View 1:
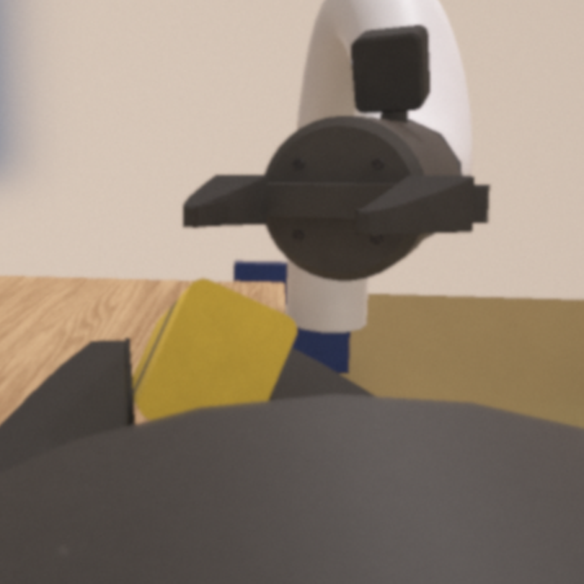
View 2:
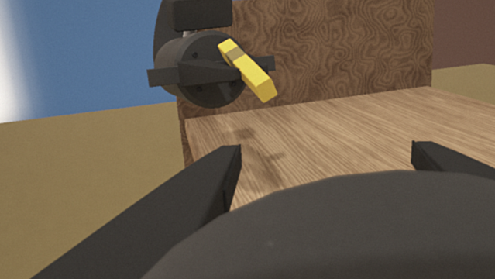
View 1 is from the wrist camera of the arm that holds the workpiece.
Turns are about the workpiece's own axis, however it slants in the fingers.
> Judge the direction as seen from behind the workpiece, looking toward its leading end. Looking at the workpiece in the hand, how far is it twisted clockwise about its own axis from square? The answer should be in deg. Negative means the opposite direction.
26
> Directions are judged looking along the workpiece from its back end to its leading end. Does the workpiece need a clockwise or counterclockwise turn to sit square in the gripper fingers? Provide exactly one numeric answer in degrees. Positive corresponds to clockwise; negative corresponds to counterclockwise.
-26
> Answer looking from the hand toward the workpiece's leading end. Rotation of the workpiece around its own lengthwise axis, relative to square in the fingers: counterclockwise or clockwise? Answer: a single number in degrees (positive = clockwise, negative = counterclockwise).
26
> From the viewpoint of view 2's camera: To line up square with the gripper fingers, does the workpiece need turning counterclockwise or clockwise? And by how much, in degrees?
26° clockwise
